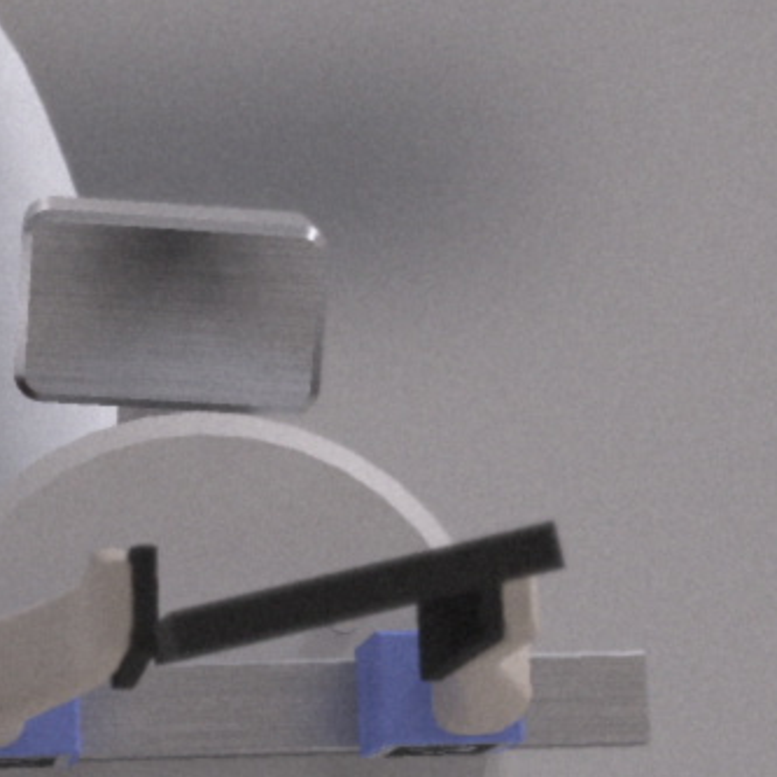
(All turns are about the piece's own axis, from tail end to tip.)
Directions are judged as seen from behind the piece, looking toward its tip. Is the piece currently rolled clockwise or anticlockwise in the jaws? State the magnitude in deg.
clockwise, 12.2°

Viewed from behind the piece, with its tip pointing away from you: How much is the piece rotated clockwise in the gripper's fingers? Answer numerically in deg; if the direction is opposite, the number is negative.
12.2
